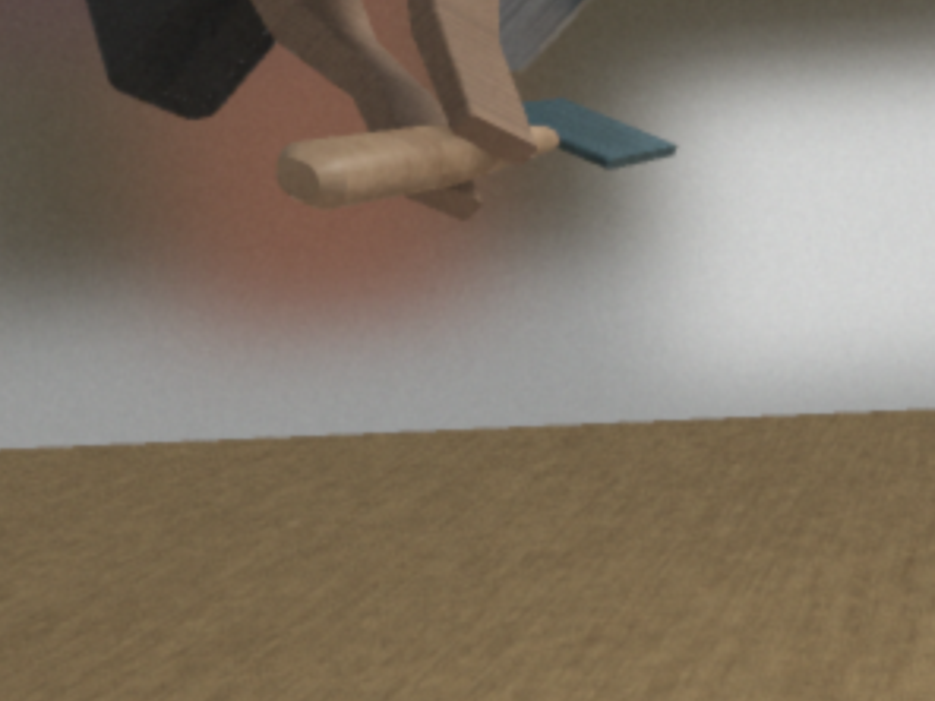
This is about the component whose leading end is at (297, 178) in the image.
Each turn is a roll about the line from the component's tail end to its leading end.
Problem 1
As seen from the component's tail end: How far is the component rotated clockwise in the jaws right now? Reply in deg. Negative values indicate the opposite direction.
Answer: 29
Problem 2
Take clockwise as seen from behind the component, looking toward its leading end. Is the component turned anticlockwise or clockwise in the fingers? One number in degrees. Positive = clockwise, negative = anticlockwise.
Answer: 29
